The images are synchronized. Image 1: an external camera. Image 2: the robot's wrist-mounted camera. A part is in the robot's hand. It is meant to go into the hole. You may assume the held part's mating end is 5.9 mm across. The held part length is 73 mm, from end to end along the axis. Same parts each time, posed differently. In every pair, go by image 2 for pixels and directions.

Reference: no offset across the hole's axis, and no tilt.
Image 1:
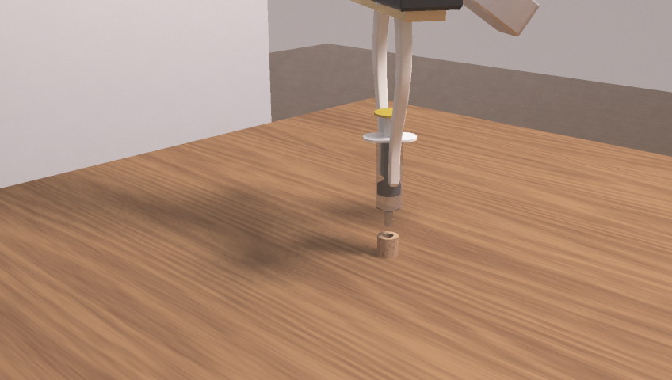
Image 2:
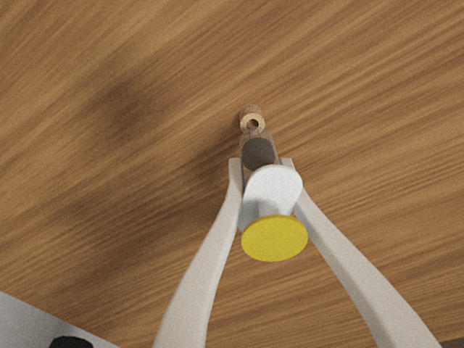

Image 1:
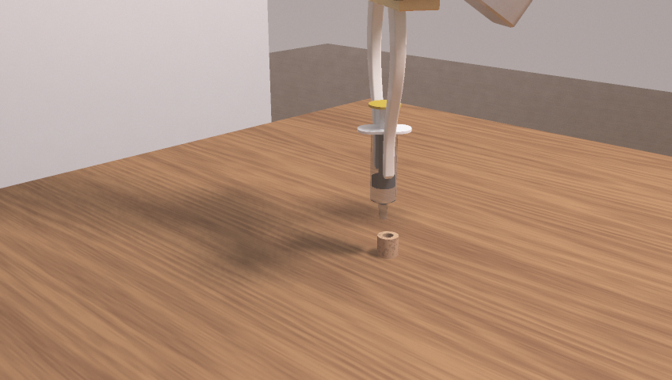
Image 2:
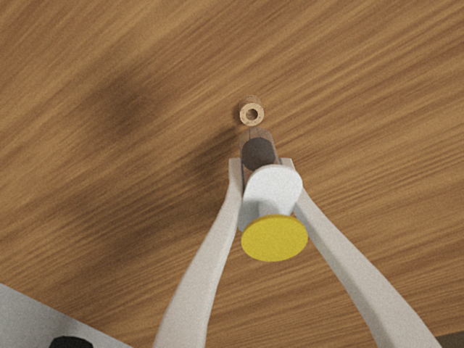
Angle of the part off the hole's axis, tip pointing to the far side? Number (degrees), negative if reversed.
0
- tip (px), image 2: (253, 130)
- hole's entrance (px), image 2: (251, 114)
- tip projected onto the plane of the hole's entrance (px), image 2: (251, 120)

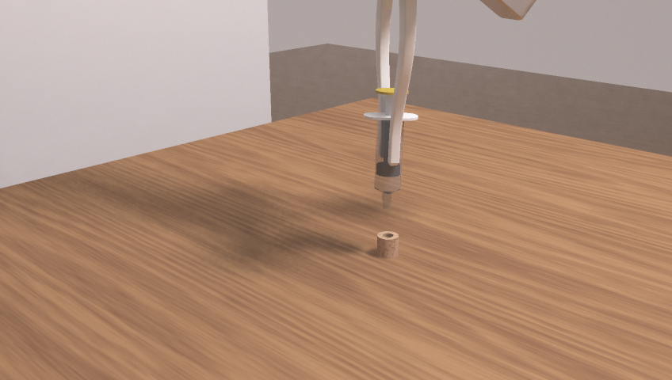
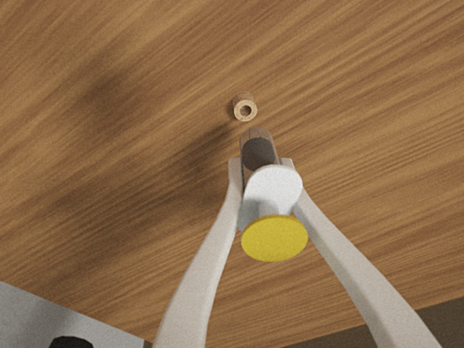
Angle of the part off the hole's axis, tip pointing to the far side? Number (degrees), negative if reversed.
3
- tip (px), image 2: (253, 130)
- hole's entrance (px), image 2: (245, 110)
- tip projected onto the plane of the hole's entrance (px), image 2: (249, 114)
